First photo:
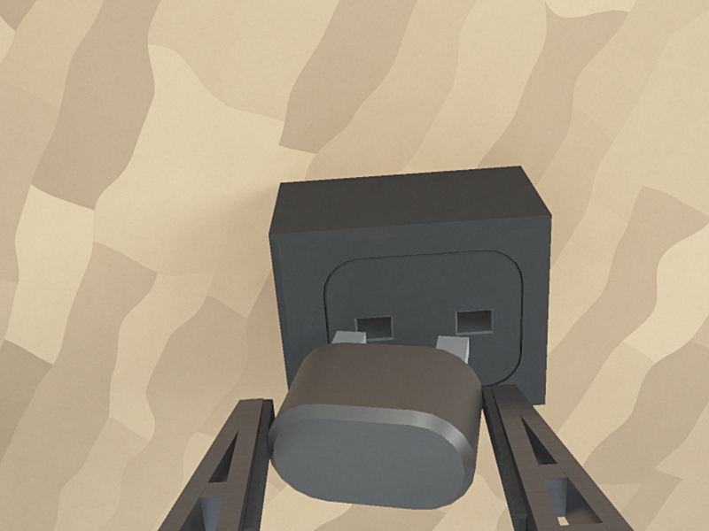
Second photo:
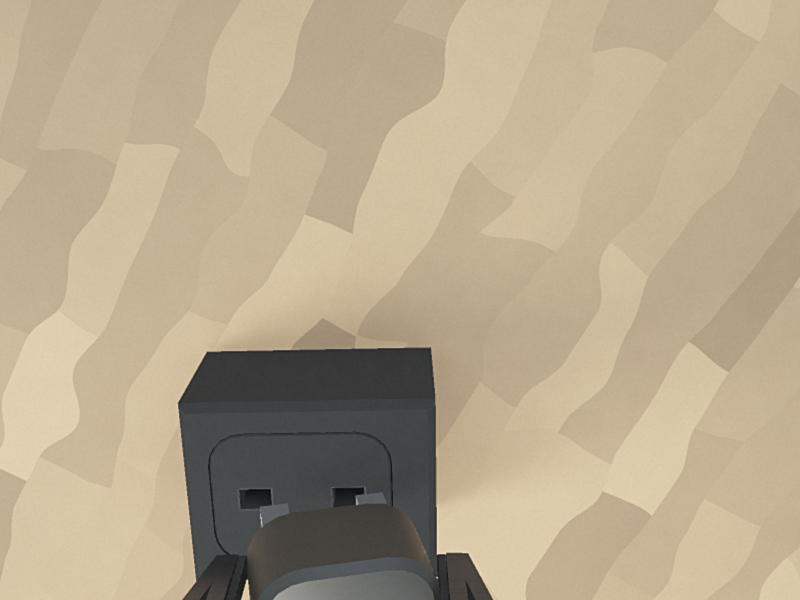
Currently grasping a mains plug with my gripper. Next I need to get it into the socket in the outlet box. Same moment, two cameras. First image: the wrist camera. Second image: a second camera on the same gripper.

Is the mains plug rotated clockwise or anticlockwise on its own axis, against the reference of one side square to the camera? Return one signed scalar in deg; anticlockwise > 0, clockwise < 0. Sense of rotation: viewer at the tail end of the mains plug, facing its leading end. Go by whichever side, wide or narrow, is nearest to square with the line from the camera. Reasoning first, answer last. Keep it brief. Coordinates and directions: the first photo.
Across its leading end, its midline runs from (338, 337) to (468, 344)
Square to the camera, that would run from (339, 322) to (466, 359)
So it's rolled about 16° anticlockwise
Answer: 16
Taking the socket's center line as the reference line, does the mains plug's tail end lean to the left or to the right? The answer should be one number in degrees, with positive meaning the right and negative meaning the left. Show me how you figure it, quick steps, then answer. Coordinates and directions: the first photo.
Leading end at (402, 341)
30 mm back along its center line: (377, 425)
If it were straight, that would be at (412, 425)
The difference has a component of 34.6 px to the left
At about 5.52 px/mm, that's 34.6 / 5.52 = 6.3 mm
Its tail end leans asin(6.3 / 30) = 12° that way, so its leading end points to the right
Answer: -12
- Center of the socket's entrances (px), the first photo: (424, 325)
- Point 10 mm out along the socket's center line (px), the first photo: (428, 349)
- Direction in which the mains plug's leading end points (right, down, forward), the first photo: [0.20, -0.42, 0.88]
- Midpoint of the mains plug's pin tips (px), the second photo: (322, 506)
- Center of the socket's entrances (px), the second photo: (301, 499)
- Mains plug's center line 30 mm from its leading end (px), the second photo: (341, 582)
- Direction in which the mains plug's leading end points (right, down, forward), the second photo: [-0.21, -0.29, 0.93]
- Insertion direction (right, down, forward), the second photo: [0.00, -0.30, 0.95]
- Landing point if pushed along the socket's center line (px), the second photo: (323, 495)
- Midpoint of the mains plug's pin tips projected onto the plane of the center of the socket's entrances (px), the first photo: (401, 330)
